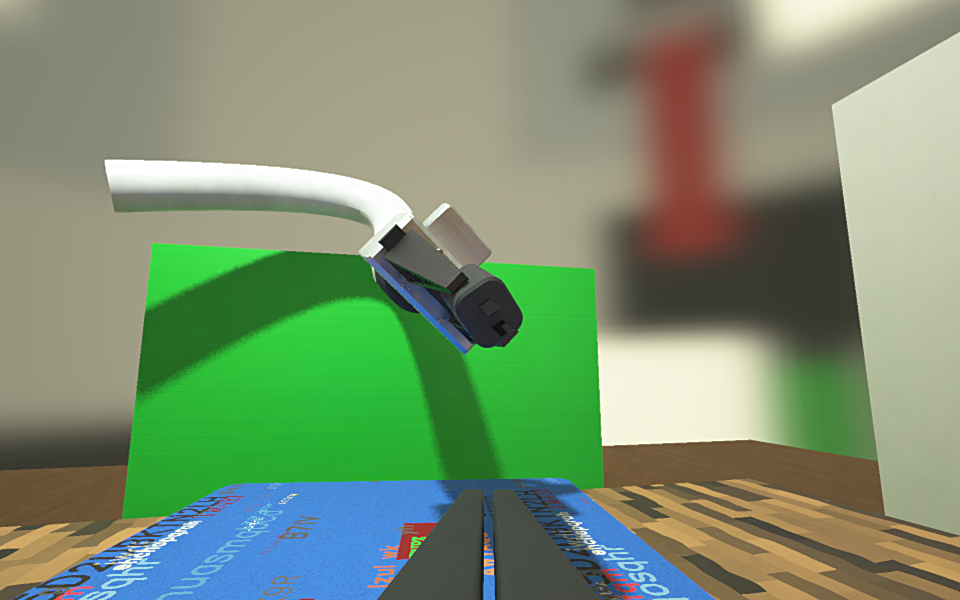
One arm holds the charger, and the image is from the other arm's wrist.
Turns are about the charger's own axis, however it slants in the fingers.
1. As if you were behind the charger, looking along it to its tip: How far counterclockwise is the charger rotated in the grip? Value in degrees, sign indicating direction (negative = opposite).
10.2
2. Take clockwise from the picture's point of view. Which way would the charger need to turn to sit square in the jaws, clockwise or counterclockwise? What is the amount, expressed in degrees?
10.2 deg counterclockwise
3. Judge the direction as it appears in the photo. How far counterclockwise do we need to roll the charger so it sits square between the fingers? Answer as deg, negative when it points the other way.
10.2
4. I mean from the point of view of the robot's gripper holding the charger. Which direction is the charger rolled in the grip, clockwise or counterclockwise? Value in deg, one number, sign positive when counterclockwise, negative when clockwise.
10.2
